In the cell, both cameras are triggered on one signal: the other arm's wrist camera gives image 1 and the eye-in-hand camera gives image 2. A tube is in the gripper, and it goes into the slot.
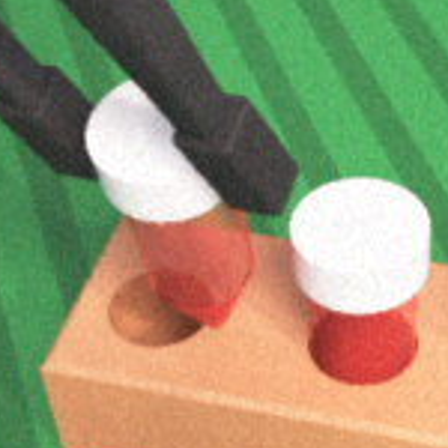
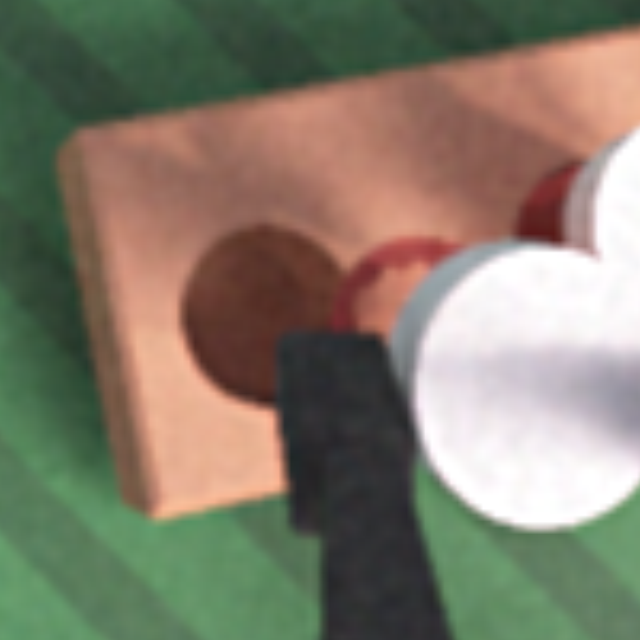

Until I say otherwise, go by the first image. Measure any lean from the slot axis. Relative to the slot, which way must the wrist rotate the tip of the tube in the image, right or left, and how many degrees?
Left, 5 degrees
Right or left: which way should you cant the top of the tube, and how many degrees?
Right, 5 degrees
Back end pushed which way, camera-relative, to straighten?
Away from the camera.
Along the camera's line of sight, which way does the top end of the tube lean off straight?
Toward the camera
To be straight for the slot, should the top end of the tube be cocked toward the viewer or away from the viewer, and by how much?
Away from the viewer, 8°
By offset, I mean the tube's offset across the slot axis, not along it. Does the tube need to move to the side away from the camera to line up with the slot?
Yes
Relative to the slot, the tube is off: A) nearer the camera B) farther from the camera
A
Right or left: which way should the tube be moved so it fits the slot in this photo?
left
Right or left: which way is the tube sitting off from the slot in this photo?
right
